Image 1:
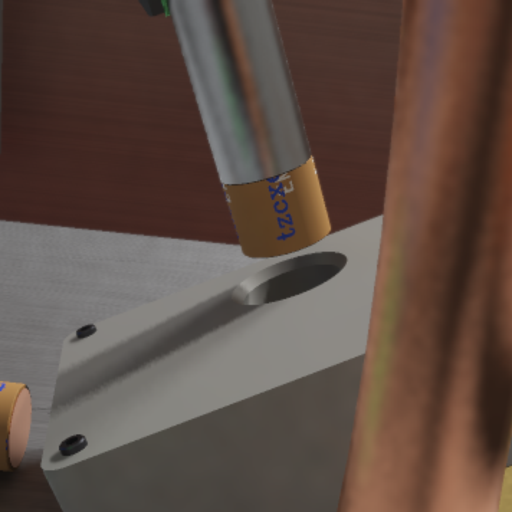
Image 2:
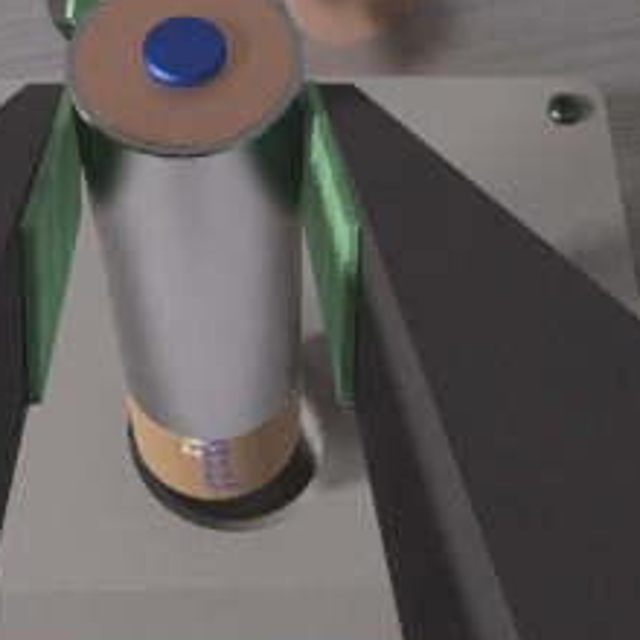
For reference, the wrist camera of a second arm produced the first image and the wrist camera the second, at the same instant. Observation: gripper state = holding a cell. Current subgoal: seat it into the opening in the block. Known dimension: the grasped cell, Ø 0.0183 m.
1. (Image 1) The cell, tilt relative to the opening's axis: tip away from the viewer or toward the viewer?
Away
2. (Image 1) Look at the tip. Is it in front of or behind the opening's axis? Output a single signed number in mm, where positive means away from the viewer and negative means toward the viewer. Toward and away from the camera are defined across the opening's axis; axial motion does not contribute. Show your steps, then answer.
Image 1: tip at (286,241), opening at (288,277)
Image 2: tip at (217,421), opening at (235,428)
Let g be the gap along the axis, d the offset away from image 1's camera, and s the offset to the right in image 1
s ≈ 2.0 mm
In image 1 it looks 7.0 mm out along the axis: 0.95 g + 0.3 d = 7.0
In image 2 it looks 0.6 mm out along the axis: 0.39 g - 0.92 d = 0.6
Solving: g = 6.7 mm, d = 2.2 mm
So: 2.2
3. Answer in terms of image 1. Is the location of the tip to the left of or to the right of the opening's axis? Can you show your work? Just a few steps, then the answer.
Tip at (286,241), opening at (288,277)
Gap along the axis ≈ 6.6 mm
Pushed straight in, it lands at (297,271)
Its miss has a component of 10.0 px to the right
Scale that way ≈ 4.97 px/mm
Offset = 10.0 / 4.97 = 2.0 mm
So: Right
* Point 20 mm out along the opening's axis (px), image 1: (256,183)
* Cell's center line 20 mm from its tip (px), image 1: (259,144)
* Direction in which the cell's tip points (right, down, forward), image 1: [0.27, 0.88, 0.39]
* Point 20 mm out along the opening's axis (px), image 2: (240,352)
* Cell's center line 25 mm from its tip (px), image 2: (207,311)
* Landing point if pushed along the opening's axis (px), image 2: (216,444)
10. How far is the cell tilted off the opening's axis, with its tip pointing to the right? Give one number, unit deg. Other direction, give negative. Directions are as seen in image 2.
3
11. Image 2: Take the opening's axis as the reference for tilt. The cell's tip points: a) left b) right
b
